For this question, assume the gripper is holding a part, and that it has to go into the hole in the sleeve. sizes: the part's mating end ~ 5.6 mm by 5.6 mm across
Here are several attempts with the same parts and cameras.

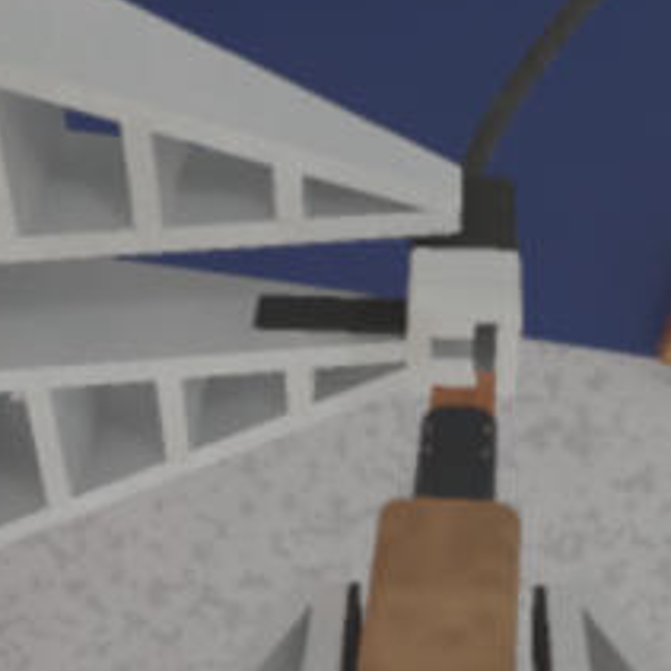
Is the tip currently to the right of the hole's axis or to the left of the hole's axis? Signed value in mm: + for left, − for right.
0.0

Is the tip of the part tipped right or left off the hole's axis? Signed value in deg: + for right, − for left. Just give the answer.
3
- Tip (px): (463, 395)
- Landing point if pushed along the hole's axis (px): (463, 351)

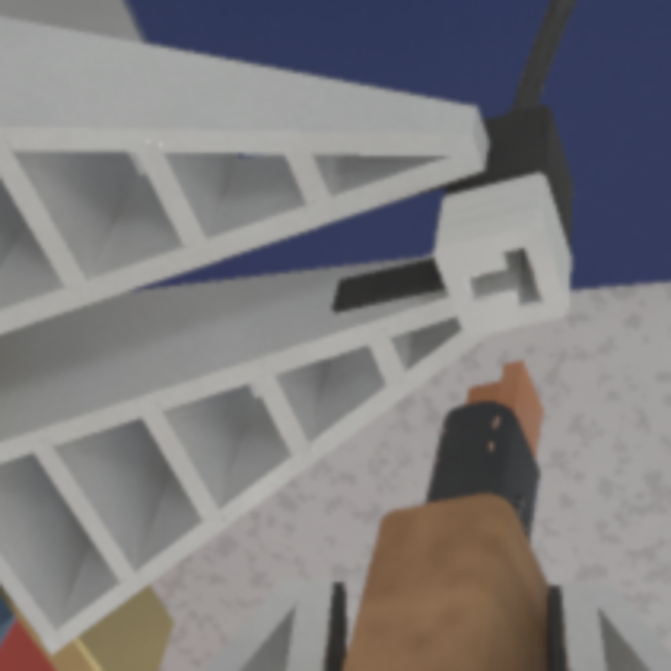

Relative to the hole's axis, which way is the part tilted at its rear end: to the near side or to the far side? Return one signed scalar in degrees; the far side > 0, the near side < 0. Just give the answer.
2

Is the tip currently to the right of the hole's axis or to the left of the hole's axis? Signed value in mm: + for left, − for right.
-1.0

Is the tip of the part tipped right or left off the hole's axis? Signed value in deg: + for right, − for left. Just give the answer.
3
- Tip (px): (503, 389)
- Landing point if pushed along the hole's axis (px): (510, 312)

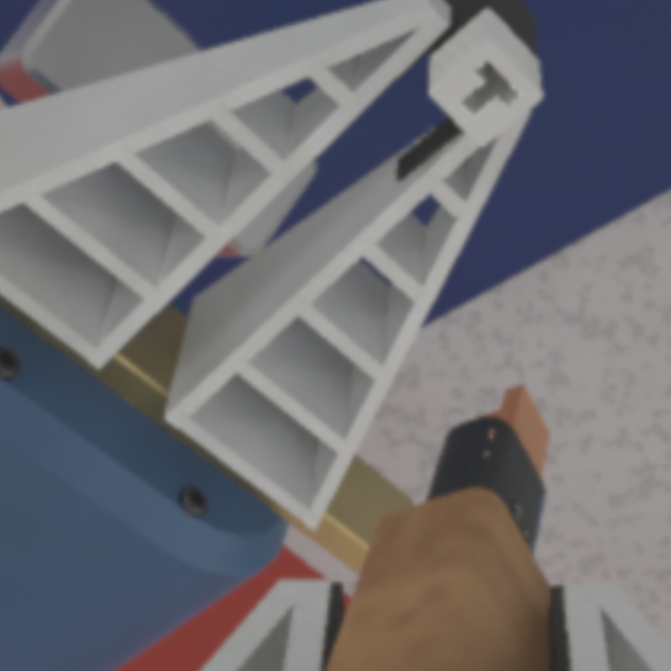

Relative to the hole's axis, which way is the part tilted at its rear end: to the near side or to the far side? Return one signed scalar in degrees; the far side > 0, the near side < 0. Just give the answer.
-5

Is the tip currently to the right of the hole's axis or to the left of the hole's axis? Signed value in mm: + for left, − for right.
-1.3

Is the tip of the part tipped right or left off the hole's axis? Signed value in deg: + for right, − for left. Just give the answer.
9
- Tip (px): (508, 416)
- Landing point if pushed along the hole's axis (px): (495, 80)

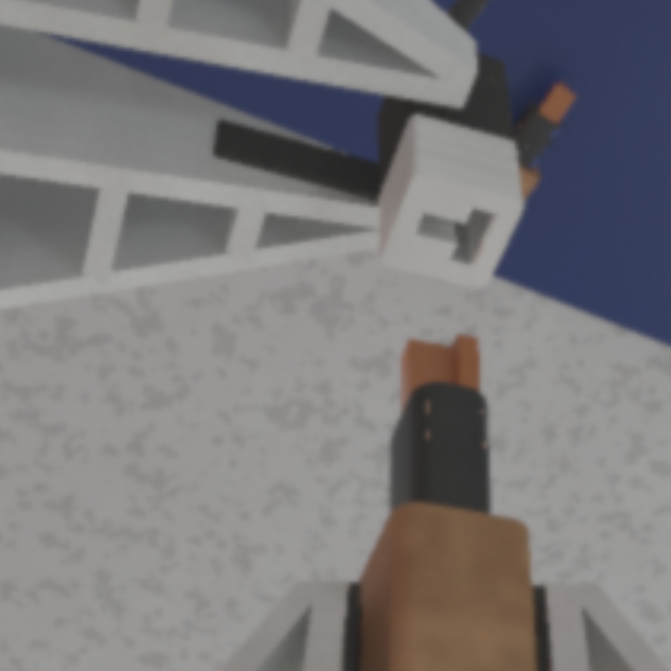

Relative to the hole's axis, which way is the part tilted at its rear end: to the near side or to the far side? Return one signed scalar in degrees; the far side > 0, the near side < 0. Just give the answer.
6

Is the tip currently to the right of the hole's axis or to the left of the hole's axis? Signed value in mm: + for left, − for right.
1.9

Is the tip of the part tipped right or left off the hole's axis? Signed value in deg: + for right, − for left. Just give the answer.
2
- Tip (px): (436, 351)
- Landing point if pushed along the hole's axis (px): (432, 272)

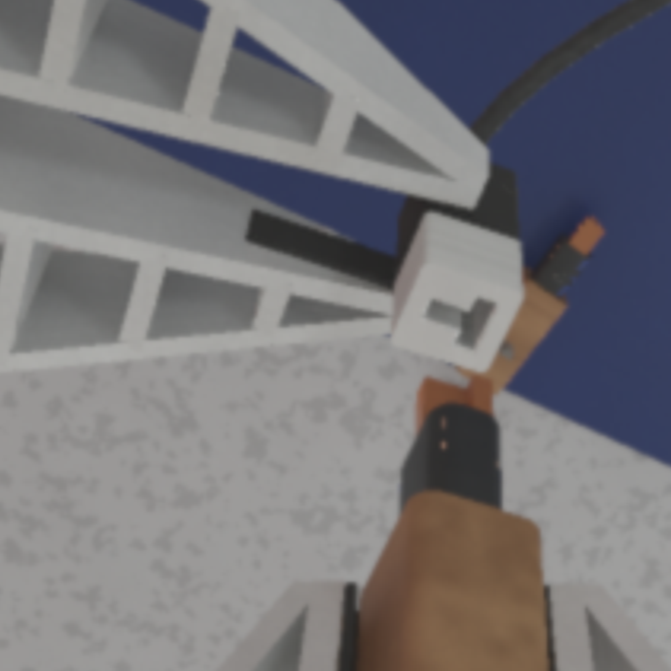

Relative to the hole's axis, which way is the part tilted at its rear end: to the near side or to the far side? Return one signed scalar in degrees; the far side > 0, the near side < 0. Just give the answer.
0

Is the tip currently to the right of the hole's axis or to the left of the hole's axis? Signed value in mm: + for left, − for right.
0.4

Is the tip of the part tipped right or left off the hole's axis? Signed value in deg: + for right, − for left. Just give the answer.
0
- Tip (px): (450, 393)
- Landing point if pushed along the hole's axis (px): (451, 299)

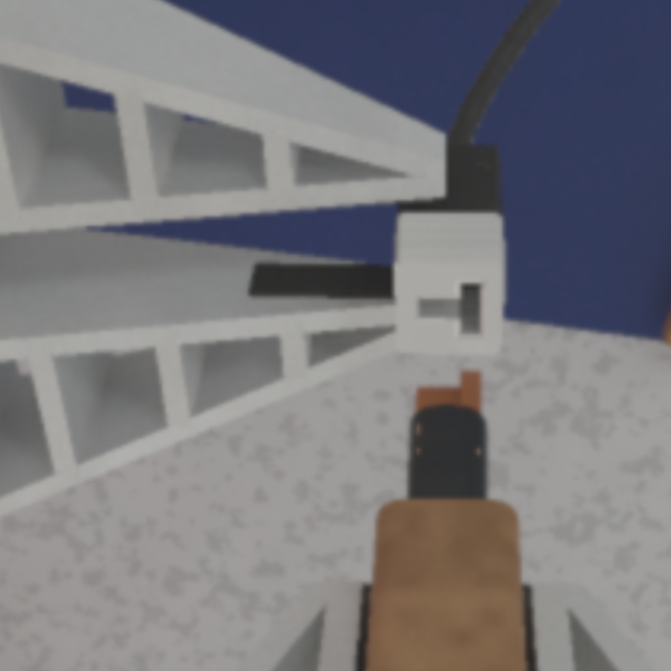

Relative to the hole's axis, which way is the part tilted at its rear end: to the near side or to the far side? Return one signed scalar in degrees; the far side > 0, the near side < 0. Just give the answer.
0

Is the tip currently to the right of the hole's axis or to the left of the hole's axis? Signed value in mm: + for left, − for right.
0.0

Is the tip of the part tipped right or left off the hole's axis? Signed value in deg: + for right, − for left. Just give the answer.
0
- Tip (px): (448, 394)
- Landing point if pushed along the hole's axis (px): (449, 310)

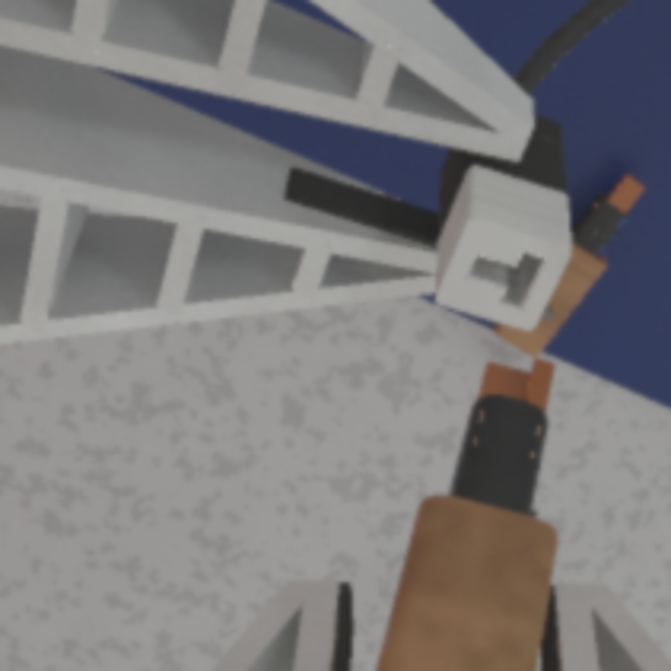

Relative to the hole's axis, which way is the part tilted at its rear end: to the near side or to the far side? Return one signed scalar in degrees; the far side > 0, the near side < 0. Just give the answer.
3

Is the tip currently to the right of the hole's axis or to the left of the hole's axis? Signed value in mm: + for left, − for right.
-1.1

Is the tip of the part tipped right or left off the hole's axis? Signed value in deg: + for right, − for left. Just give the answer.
9
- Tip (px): (516, 377)
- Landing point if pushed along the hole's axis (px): (513, 280)

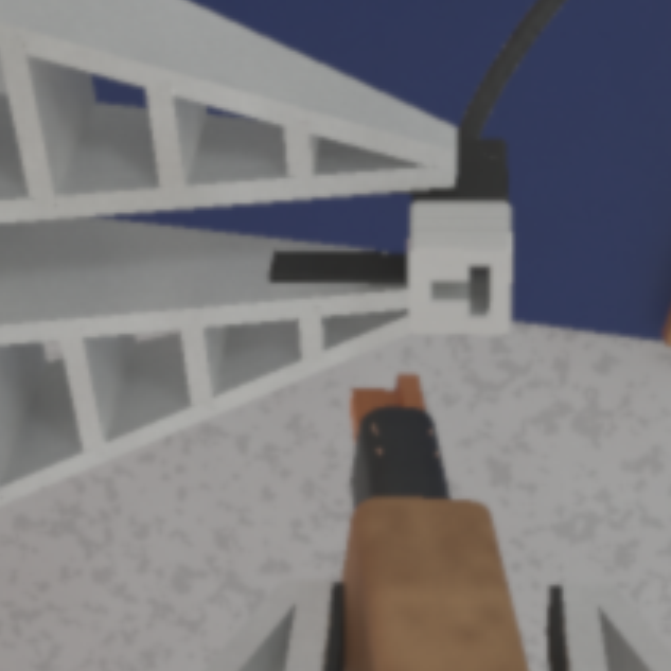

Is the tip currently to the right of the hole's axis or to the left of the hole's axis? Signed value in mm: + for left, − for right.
6.9

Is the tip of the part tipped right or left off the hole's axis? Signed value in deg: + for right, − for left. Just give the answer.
-8
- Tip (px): (382, 397)
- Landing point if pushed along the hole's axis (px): (390, 266)
